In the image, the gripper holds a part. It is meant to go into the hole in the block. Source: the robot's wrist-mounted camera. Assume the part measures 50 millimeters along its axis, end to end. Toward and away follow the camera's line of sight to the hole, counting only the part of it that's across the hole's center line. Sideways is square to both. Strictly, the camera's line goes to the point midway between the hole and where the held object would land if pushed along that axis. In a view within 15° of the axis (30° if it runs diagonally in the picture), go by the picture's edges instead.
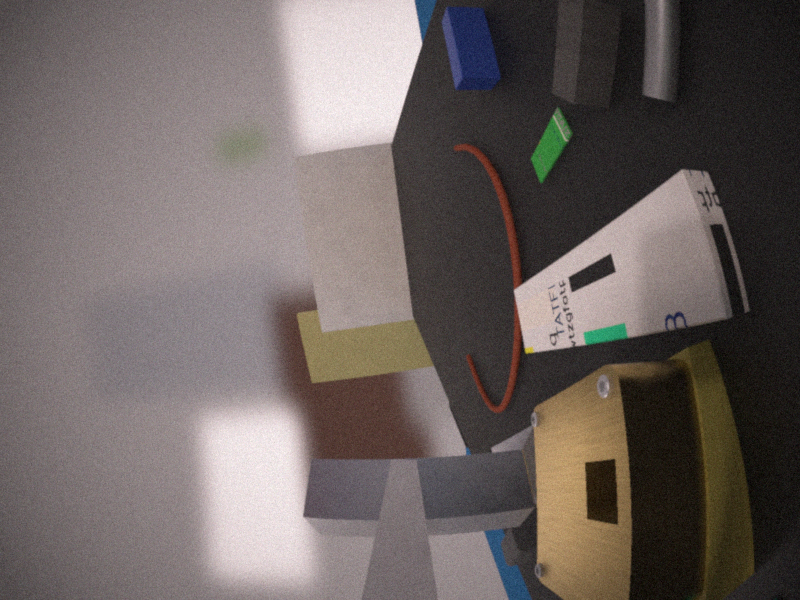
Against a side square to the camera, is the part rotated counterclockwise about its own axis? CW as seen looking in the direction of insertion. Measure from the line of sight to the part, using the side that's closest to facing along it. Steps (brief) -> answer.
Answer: Across its tip, its midline runs from [516, 462] to [527, 517]
Square to the camera, that would run from [519, 459] to [524, 518]
So it's rolled about 20° counterclockwise
Answer: Yes

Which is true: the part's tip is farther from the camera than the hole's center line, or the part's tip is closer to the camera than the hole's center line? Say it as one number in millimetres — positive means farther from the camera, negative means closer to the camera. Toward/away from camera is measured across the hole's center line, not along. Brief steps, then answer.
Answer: Tip at [522, 489], hole at [600, 491]
Gap along the axis ≈ 23.2 mm
Pushed straight in, it lands at [604, 477]
Its miss has a component of 5.3 px closer to the camera
Scale that way ≈ 1.84 px/mm
Offset = 5.3 / 1.84 = 2.9 mm
Answer: -2.9

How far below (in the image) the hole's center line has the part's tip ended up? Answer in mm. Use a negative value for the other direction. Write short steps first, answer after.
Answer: Tip at [522, 489], hole at [600, 491]
Gap along the axis ≈ 23.2 mm
Pushed straight in, it lands at [604, 477]
Its miss has a component of 13.5 px up in the image
Scale that way ≈ 3.63 px/mm
Offset = 13.5 / 3.63 = 3.7 mm
Answer: -3.7

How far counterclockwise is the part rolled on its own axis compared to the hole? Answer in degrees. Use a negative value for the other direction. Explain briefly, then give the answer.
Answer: Across its tip, its midline runs from [516, 462] to [527, 517]
Matched to the hole, that would run from [519, 459] to [524, 518]
So it's rolled about 25° counterclockwise
Answer: 25

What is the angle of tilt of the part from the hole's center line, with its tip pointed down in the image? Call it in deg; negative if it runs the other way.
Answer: -2

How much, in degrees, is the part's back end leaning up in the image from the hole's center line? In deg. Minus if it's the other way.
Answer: -2

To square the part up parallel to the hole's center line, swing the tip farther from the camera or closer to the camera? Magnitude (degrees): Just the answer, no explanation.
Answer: 2° farther

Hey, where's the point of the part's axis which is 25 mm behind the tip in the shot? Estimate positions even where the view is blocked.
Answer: [418, 499]

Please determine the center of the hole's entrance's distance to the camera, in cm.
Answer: 10.3 cm

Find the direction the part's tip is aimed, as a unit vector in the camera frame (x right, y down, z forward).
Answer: [1.00, -0.05, -0.02]

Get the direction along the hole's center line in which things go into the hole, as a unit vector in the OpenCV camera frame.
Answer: [1.00, 0.00, -0.02]

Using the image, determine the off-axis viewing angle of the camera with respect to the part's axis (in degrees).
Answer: 74

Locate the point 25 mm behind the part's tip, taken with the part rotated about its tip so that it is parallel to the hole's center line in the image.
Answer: [418, 495]

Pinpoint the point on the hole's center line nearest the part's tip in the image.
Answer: [519, 504]
